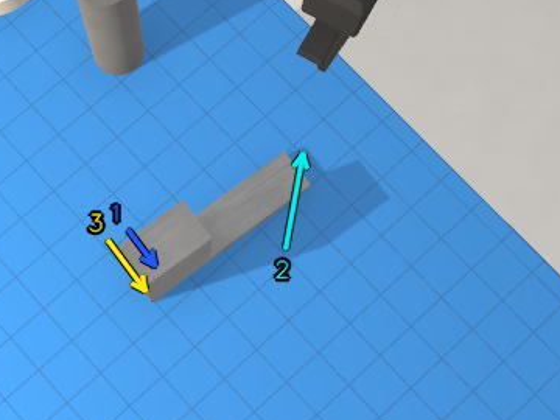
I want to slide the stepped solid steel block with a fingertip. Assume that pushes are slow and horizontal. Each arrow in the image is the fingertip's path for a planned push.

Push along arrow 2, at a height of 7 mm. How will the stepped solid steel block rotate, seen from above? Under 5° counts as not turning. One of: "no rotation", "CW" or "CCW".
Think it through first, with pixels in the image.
The push goes from (285, 247) to (302, 154).
In the image, it goes mostly up.
The center of mass is at (183, 244). Projected to the push's height, it's at (183, 251).
The push's line passes right of the center of mass.
Pushing up, right of the center of mass, turns it counterclockwise.
Answer: CCW
